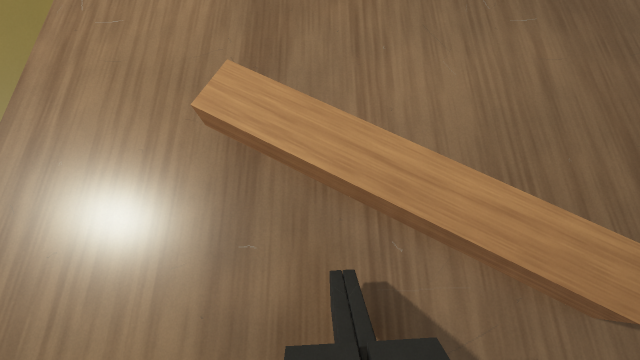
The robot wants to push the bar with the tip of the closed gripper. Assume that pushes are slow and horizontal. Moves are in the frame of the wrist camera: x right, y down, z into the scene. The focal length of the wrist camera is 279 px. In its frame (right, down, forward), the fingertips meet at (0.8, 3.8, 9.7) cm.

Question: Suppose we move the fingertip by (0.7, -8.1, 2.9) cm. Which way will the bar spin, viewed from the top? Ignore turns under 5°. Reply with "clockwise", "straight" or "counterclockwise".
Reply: clockwise
